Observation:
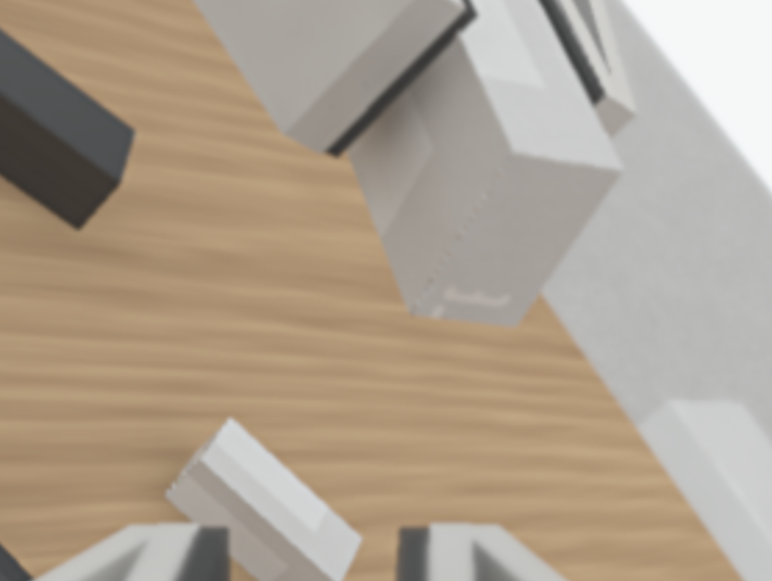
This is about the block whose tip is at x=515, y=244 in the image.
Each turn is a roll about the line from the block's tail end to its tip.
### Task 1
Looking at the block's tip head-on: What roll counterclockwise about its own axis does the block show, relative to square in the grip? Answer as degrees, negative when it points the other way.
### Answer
18

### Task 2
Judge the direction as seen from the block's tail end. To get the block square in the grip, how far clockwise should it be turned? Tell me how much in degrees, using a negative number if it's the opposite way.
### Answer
-18

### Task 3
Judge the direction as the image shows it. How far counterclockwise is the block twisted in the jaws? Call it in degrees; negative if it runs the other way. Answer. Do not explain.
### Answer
18
